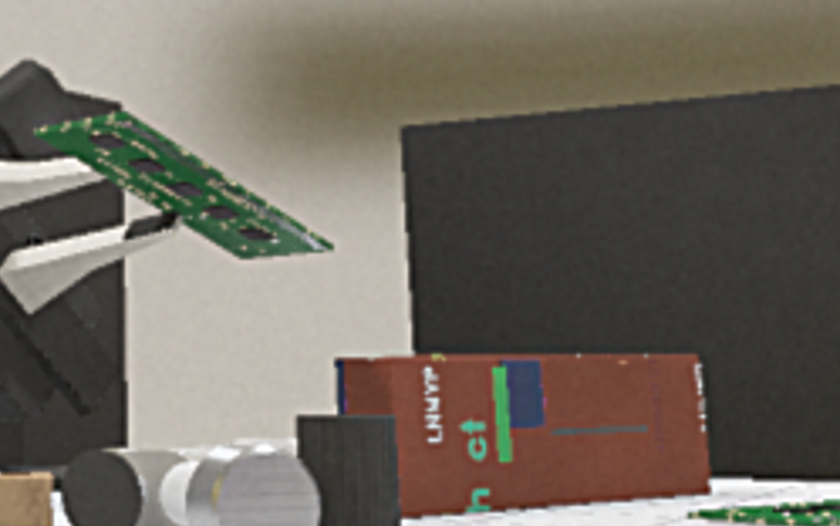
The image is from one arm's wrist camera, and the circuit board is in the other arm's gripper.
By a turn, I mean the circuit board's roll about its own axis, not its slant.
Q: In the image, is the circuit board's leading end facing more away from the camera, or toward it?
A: toward

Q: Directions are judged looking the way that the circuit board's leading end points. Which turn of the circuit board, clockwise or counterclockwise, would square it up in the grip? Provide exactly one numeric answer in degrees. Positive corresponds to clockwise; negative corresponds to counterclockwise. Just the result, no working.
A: -24
